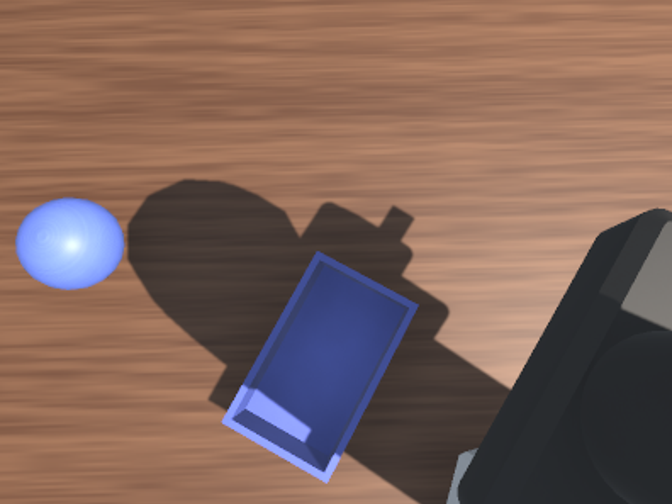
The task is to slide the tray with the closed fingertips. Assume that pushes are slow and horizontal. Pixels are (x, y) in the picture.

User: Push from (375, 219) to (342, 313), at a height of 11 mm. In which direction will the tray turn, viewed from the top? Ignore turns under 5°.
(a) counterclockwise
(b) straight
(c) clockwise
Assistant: b
